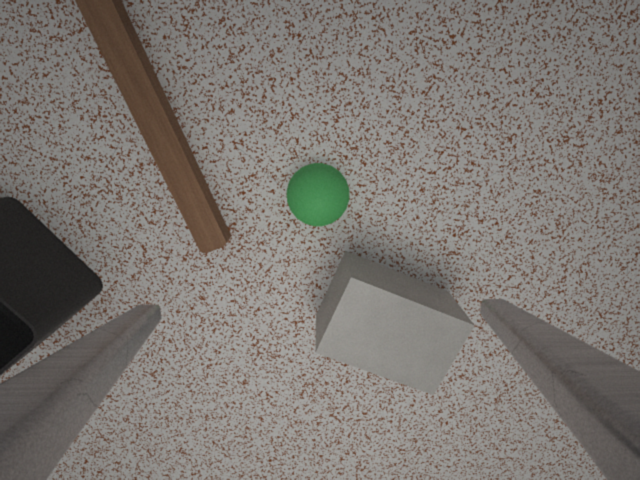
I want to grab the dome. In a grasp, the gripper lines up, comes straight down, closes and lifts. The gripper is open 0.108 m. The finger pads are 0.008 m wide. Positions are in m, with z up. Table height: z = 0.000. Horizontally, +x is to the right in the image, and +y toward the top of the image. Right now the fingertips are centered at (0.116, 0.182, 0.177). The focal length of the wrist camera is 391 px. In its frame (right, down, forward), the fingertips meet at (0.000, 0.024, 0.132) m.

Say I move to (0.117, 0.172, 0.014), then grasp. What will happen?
It slips out as the fingers close.

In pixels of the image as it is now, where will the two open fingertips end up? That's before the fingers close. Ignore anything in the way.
(248, 221) and (393, 219)

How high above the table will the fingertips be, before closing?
0.014 m
